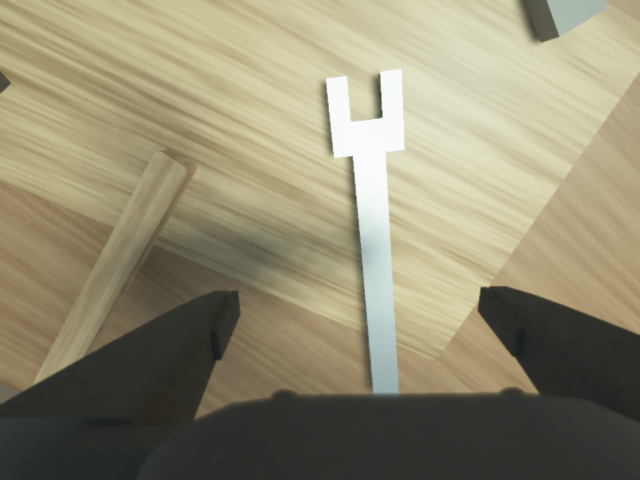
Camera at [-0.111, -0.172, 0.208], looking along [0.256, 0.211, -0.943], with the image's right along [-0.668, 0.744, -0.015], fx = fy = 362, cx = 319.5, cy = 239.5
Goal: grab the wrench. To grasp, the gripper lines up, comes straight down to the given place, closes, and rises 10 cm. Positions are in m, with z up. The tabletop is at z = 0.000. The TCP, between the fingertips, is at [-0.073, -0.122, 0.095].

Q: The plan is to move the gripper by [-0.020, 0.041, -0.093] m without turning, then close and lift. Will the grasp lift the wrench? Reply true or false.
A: true
